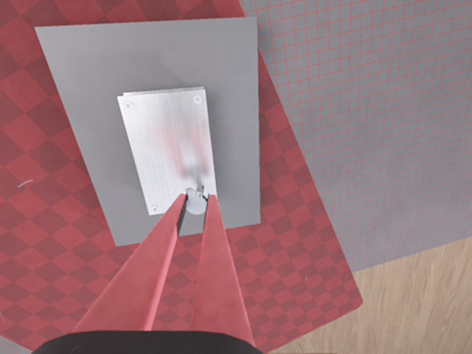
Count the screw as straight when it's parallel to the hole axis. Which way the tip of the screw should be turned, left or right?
It should be turned to the left.
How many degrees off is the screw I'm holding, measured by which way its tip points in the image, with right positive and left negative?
8.0°
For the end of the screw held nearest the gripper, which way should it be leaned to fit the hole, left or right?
right
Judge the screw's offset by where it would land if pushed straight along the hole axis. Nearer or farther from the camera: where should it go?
farther
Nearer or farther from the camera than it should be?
nearer
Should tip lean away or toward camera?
toward
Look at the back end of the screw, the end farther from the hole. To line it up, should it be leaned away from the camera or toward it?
Away
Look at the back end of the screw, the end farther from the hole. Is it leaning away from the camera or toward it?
Toward it
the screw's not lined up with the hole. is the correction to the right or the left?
to the left
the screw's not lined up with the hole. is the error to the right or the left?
to the right
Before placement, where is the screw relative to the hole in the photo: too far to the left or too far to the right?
It's too far to the right.
